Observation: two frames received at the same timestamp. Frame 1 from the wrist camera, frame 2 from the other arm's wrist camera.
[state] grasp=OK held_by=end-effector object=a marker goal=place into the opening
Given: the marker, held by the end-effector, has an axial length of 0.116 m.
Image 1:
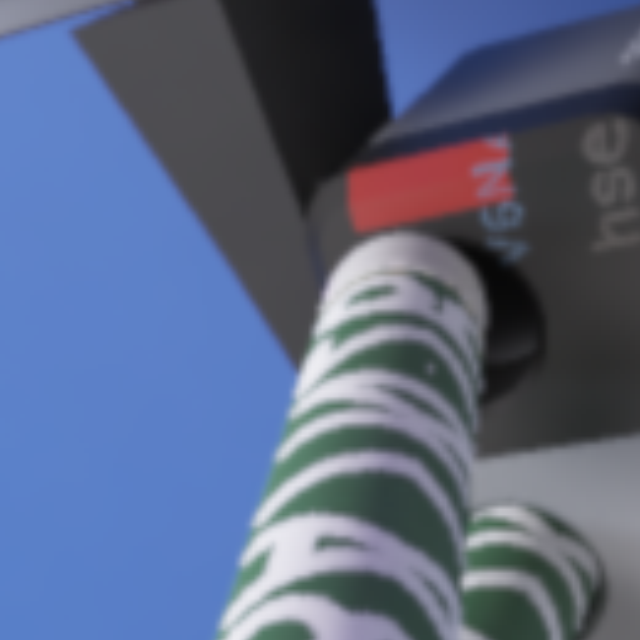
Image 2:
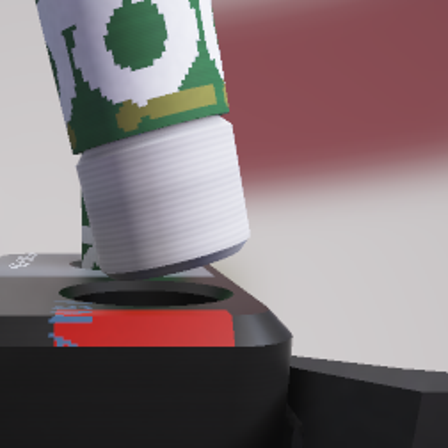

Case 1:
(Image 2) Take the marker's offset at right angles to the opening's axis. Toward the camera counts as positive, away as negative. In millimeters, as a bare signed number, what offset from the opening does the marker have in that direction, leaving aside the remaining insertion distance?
3.4
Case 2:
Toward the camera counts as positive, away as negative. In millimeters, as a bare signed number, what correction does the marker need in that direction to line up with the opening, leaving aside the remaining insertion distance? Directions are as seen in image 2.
-3.4
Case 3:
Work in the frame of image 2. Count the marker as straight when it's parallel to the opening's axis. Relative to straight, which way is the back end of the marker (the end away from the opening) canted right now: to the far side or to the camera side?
Camera side
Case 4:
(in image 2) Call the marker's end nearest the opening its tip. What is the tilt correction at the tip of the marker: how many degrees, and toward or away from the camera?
1.9° toward the camera
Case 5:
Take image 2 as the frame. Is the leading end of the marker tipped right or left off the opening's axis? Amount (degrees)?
13.9° right
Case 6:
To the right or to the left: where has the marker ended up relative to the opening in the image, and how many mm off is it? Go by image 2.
To the right, 2.9 mm
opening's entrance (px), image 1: (452, 331)
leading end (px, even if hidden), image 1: (405, 311)
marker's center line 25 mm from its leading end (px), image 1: (386, 405)
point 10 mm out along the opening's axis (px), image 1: (421, 373)
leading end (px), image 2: (176, 262)
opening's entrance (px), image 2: (145, 291)
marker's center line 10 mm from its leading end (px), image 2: (153, 152)
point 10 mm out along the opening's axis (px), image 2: (147, 187)
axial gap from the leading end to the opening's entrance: 0.33 cm
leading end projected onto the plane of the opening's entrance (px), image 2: (175, 297)
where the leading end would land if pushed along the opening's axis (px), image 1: (415, 299)
